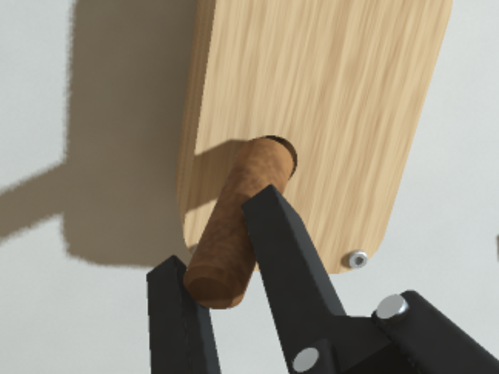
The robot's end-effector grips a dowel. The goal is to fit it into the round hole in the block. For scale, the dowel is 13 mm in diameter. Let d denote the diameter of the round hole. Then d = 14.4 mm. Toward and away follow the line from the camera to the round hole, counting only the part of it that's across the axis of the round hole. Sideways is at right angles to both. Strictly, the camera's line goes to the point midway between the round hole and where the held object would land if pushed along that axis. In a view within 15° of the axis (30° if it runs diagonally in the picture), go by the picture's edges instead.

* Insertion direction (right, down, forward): [-0.06, -0.61, 0.79]
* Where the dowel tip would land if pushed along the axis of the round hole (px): (265, 151)
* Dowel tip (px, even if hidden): (267, 155)
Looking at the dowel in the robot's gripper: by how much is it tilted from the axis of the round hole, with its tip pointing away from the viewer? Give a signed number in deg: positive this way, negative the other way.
-5
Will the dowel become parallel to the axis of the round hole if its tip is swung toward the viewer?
No
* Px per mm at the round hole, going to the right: 4.3
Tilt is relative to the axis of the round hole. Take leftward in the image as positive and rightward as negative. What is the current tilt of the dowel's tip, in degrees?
-27°
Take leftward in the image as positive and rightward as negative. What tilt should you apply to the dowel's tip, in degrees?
27°
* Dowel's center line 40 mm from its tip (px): (216, 280)
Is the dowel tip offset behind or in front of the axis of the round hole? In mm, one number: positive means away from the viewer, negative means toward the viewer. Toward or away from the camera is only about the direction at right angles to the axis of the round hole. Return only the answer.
-3
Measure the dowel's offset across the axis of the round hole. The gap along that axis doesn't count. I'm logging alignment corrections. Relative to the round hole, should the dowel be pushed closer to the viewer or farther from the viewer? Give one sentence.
It should be pushed farther from the viewer.
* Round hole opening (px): (267, 163)
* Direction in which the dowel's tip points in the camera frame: [0.34, -0.75, 0.57]
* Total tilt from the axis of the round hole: 28 deg
